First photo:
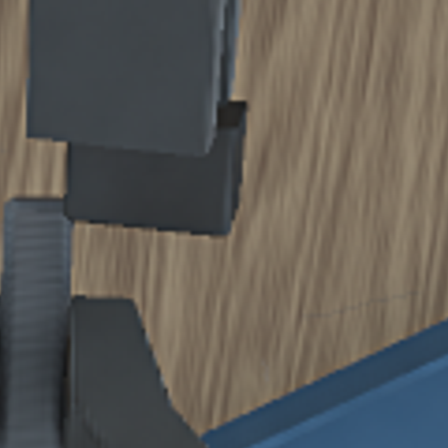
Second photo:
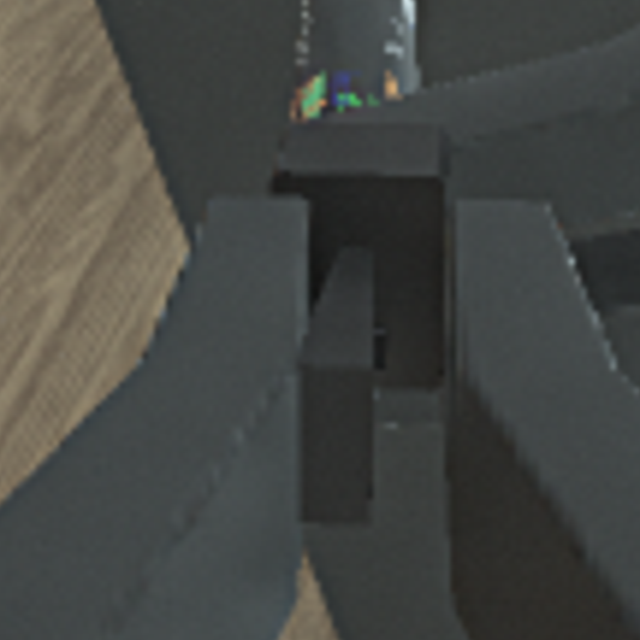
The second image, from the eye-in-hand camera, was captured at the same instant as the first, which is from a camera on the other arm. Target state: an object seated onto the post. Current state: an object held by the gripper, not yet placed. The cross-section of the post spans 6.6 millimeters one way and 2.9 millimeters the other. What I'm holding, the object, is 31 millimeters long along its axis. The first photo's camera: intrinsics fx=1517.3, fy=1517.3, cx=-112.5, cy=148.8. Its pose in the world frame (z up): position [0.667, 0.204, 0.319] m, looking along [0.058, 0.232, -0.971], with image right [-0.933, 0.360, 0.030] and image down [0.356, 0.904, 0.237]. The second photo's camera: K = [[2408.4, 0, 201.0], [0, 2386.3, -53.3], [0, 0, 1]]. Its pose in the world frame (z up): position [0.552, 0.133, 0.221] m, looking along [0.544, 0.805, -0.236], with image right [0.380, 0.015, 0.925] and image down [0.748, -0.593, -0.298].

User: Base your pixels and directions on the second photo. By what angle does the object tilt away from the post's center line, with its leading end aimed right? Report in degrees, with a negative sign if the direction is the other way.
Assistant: 3
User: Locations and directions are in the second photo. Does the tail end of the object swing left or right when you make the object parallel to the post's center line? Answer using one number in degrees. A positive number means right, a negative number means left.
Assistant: 3
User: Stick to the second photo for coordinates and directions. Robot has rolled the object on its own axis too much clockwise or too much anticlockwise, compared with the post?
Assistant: clockwise
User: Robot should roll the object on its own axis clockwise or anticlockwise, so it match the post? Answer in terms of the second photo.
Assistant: anticlockwise
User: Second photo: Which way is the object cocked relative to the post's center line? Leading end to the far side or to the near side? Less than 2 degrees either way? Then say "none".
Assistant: none
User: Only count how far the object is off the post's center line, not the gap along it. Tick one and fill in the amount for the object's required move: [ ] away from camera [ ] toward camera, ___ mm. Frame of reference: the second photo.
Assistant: Away from camera, 11 mm
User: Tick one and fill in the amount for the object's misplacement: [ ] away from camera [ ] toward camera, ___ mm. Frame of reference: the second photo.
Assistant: Toward camera, 11 mm
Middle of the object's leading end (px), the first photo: [153, 212]
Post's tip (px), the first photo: [39, 199]
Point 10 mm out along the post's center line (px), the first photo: [43, 95]
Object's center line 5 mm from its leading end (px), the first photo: [156, 158]
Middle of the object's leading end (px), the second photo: [365, 224]
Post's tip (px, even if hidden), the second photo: [347, 370]
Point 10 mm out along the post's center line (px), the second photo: [344, 437]
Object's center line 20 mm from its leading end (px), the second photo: [346, 354]
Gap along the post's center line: 0 mm
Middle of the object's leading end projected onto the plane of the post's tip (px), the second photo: [365, 221]
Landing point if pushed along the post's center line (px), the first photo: [152, 217]
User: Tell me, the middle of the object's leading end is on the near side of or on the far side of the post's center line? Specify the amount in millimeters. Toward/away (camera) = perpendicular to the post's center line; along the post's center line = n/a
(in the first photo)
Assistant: 3 mm to the near side
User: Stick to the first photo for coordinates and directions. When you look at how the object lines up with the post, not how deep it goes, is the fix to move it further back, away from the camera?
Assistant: Yes
